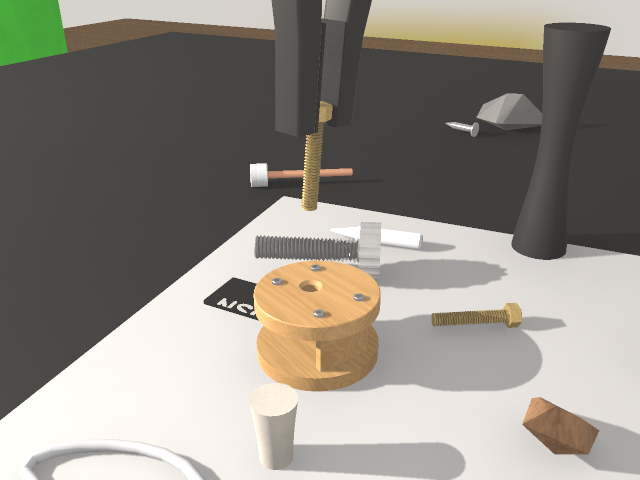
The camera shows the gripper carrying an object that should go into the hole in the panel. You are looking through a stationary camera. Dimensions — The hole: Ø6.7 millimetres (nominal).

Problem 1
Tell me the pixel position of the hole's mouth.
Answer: (310, 285)
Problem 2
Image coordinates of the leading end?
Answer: (309, 208)
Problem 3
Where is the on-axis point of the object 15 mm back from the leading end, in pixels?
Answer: (312, 168)
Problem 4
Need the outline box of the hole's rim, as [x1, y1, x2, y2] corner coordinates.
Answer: [302, 281, 319, 290]
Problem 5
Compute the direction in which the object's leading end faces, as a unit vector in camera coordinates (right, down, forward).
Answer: [-0.08, 0.90, 0.43]
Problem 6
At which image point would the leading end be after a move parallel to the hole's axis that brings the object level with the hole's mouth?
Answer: (310, 292)
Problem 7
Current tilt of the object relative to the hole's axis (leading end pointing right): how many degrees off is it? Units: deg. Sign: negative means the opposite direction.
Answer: -5
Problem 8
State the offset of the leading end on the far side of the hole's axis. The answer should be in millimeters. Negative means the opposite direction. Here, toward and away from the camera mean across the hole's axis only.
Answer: -5
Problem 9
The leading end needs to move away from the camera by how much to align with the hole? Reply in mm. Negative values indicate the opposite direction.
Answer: 5
